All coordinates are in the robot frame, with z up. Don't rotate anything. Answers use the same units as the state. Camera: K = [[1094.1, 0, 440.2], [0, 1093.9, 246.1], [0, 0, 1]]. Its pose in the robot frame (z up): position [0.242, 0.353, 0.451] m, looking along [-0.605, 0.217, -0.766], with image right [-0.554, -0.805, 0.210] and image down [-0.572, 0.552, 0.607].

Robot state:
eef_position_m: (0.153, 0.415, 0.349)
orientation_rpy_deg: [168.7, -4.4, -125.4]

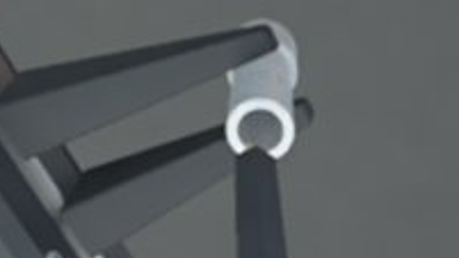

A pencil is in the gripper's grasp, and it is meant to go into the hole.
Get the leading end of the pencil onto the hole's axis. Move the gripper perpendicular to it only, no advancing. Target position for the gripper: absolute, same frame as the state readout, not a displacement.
(0.153, 0.413, 0.349)
